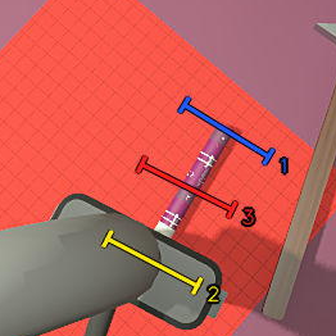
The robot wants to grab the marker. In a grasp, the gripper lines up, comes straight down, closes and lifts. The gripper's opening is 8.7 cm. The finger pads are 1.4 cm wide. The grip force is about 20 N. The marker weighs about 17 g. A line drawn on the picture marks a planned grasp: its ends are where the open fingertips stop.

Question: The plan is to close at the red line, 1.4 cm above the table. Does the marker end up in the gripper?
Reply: No
